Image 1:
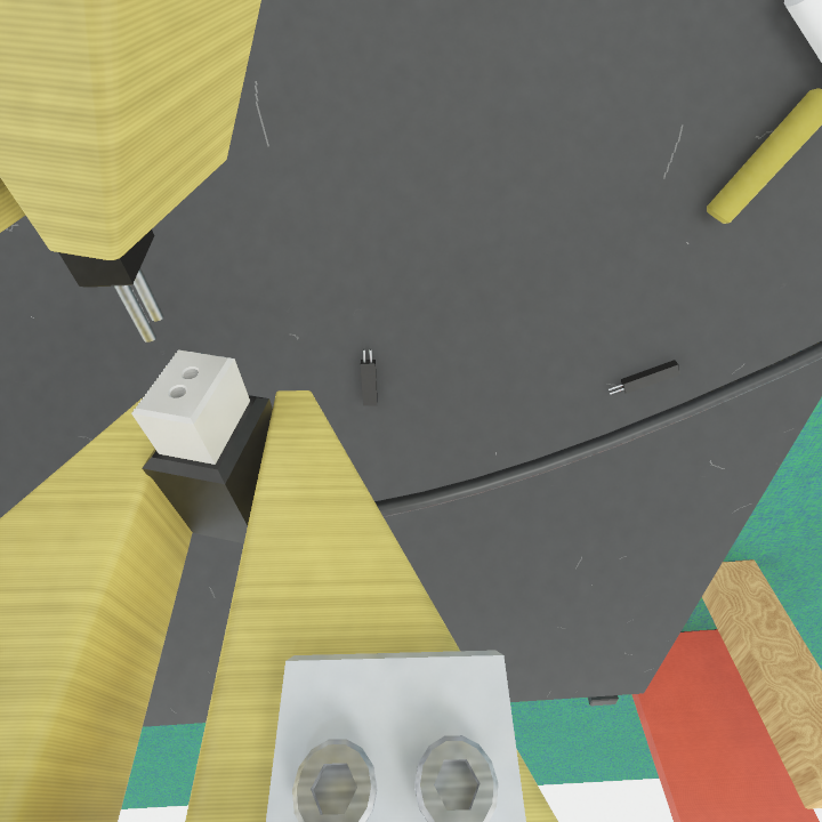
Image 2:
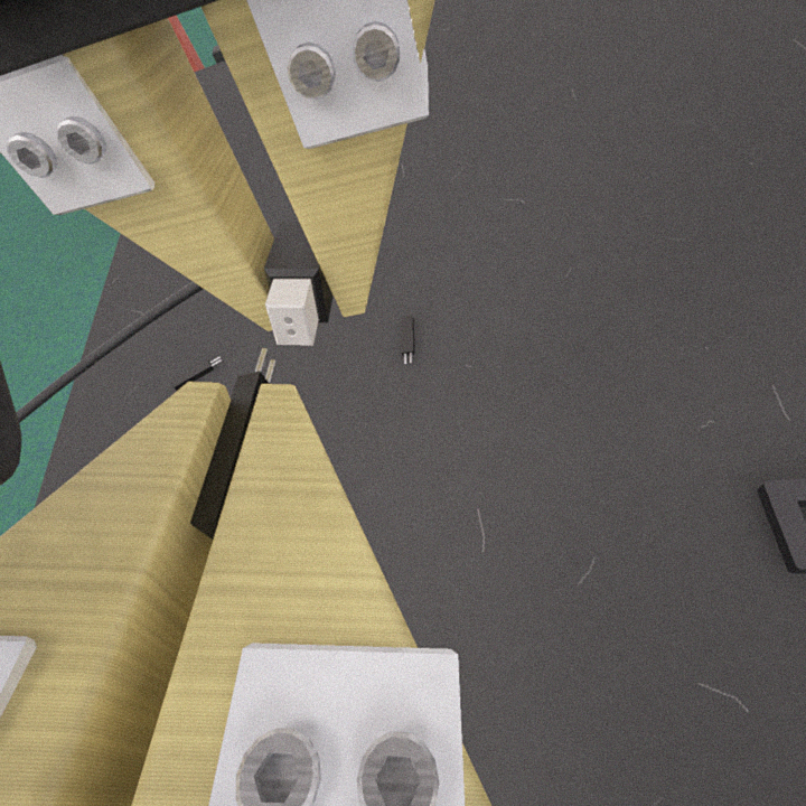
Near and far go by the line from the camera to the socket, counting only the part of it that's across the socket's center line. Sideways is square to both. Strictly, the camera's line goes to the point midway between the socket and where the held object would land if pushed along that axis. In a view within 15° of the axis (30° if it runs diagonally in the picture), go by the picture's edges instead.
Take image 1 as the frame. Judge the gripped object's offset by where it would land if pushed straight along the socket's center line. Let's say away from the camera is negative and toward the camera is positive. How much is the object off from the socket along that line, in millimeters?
+2.1 mm
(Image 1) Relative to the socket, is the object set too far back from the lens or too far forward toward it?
Too far forward toward the lens, 2.1 mm.
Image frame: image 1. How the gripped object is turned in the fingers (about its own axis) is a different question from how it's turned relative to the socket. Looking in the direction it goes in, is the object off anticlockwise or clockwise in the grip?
anticlockwise
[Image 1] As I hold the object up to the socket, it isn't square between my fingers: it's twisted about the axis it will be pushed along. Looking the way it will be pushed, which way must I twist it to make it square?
Clockwise
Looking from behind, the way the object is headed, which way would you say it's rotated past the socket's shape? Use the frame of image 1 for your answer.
Counterclockwise.
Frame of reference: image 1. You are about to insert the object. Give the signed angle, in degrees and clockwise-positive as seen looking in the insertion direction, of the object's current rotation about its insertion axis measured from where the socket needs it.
-17°
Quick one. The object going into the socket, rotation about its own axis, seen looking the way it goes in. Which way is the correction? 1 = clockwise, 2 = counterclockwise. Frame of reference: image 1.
1
